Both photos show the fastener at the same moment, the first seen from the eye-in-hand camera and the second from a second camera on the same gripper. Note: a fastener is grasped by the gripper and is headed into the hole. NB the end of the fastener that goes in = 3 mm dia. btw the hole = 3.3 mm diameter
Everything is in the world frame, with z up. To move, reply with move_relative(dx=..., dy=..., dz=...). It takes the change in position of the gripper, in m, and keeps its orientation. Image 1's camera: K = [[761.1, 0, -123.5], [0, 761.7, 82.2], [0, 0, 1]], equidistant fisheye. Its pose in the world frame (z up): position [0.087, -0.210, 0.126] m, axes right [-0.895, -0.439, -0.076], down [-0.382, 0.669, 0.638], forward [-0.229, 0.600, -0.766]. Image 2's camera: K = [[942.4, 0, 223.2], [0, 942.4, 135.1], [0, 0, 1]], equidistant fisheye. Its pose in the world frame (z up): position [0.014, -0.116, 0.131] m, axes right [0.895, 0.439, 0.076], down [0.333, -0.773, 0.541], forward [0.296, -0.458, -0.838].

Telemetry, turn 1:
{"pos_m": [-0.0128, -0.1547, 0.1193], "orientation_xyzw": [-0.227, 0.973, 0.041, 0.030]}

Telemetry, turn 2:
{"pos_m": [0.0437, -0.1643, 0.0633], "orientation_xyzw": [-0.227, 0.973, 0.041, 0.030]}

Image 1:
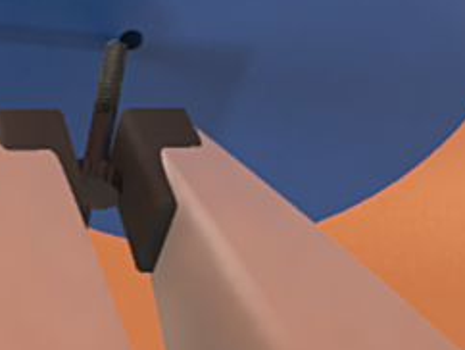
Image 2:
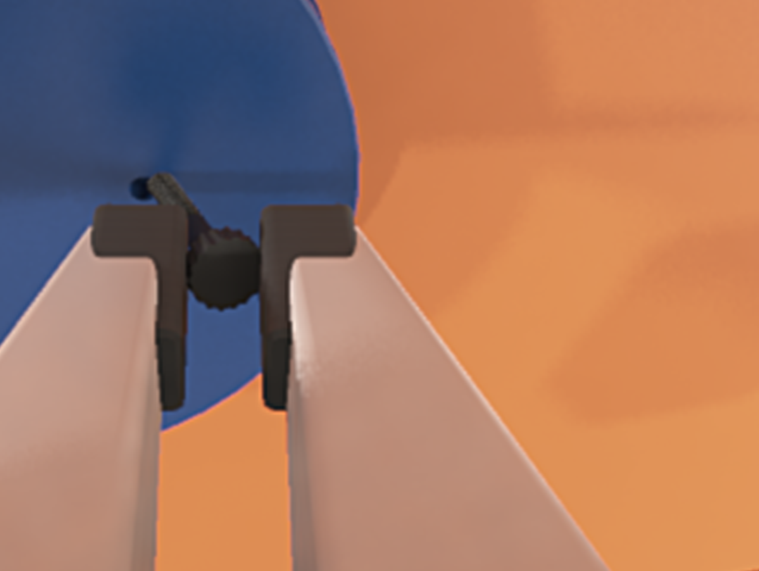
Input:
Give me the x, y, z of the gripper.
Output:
[0.0437, -0.1643, 0.0633]
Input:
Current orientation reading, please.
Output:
[-0.227, 0.973, 0.041, 0.030]
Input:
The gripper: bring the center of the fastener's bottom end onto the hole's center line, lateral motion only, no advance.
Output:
move_relative(dx=-0.0013, dy=-0.0017, dz=0.0000)
